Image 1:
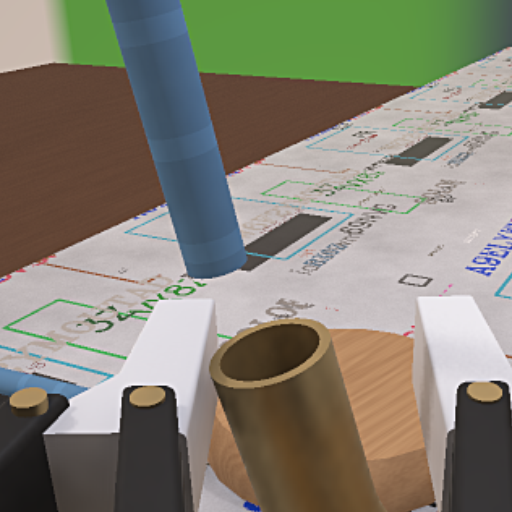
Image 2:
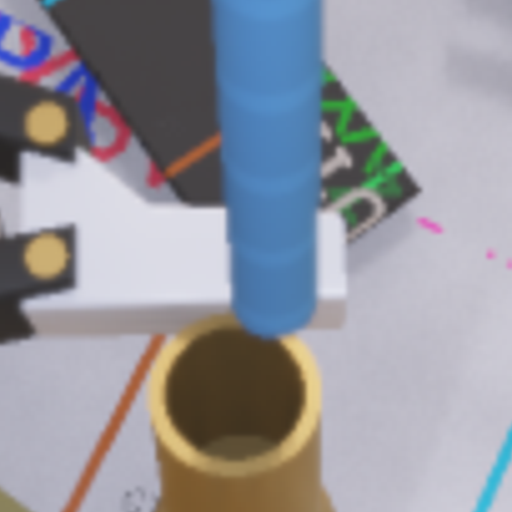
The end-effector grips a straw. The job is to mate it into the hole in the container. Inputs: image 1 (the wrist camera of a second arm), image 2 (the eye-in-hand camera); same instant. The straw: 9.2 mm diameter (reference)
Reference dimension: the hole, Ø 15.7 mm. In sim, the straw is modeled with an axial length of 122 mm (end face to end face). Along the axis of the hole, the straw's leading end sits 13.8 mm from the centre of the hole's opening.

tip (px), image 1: x=217, y=264
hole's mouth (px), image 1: x=269, y=351
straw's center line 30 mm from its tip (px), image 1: x=161, y=65
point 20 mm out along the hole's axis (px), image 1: x=230, y=232
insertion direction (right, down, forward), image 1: [0.24, 0.86, 0.44]
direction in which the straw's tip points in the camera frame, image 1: [0.19, 0.88, 0.44]
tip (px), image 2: x=274, y=296
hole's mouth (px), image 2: x=234, y=392
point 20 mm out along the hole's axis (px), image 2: x=229, y=310
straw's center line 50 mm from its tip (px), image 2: x=269, y=60
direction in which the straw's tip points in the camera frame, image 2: [0.03, 0.53, 0.85]
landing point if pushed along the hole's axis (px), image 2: x=275, y=353
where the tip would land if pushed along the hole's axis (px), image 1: x=243, y=342
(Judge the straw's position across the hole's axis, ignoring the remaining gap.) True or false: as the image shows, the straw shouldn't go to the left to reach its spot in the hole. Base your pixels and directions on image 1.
True
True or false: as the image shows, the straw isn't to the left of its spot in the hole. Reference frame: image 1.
False
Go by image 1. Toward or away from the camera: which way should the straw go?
Toward the camera
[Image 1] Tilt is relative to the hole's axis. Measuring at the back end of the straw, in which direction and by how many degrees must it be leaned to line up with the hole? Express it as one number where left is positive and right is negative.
+3.1°
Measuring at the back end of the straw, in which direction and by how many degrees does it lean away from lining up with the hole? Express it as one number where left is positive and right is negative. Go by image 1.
-3.1°
